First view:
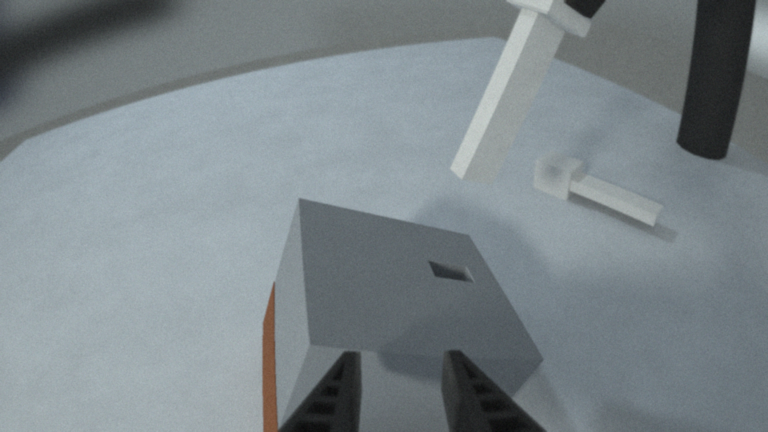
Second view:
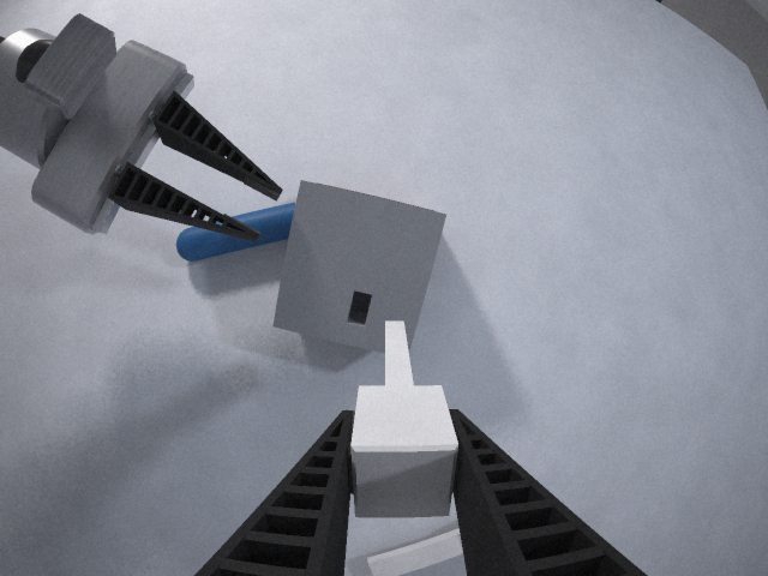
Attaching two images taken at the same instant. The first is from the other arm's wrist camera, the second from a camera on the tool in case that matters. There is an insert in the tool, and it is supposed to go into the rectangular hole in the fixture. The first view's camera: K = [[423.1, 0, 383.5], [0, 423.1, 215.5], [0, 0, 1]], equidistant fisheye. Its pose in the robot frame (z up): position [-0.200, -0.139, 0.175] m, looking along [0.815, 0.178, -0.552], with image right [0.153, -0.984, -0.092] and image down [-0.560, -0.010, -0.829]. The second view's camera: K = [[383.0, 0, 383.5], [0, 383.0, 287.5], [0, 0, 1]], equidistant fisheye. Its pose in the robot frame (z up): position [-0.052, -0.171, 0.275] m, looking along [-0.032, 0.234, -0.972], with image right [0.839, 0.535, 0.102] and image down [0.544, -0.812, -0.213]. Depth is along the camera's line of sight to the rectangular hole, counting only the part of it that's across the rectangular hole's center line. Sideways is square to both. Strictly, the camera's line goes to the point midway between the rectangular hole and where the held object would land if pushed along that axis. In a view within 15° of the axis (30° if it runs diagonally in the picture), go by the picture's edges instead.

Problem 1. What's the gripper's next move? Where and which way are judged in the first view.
Roll the insert 13.6° clockwise, as seen from its tail end. Move the insert 0.0111 m right and 0.0166 m towards the camera. Then slide it straight in.
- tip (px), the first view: (471, 176)
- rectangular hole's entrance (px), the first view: (451, 271)
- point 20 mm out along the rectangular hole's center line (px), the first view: (472, 233)
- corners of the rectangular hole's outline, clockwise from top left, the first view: (428, 260), (466, 266), (474, 282), (435, 276)
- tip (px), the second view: (394, 338)
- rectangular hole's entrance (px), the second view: (359, 308)
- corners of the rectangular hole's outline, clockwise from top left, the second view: (354, 291), (372, 295), (364, 326), (347, 322)
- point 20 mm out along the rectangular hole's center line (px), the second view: (357, 319)
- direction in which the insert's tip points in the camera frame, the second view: [0.00, -0.23, 0.97]
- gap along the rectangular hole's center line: 0.0360 m
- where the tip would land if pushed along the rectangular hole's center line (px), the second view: (392, 316)
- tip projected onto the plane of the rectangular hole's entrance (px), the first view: (437, 244)

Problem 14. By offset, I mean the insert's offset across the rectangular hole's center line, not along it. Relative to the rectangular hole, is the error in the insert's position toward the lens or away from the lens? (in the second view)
Away from the lens

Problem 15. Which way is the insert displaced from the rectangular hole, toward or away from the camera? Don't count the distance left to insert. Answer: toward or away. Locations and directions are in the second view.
away
